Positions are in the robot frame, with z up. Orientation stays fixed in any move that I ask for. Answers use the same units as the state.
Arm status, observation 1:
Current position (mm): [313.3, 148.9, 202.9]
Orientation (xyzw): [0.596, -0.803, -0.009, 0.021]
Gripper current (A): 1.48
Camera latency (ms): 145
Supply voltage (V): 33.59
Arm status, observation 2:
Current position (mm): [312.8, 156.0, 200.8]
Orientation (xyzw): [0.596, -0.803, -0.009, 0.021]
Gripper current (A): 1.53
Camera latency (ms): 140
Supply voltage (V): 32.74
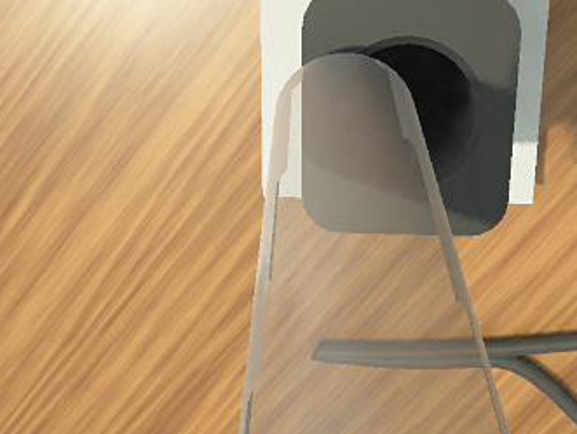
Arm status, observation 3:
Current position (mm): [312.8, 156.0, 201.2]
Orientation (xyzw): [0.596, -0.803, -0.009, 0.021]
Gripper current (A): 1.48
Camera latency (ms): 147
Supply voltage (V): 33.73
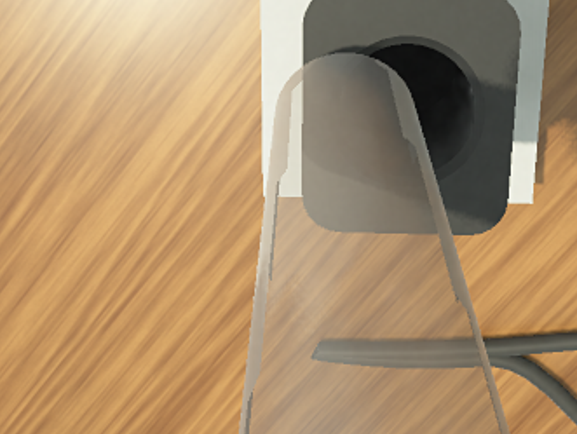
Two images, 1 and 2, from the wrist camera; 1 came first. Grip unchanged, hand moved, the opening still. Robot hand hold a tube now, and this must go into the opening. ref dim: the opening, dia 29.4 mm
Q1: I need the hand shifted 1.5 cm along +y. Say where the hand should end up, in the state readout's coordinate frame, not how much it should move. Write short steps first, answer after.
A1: Now at [312.8, 156.0, 201.2]
Move by [0.0, 15.0, 0.0]
x: 312.8 + 0.0 = 312.8
y: 156.0 + 15.0 = 171.0
z: 201.2 + 0.0 = 201.2
=> [312.8, 171.0, 201.2]
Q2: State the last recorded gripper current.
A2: 1.48 A
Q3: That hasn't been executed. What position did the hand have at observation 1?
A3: [313.3, 148.9, 202.9]
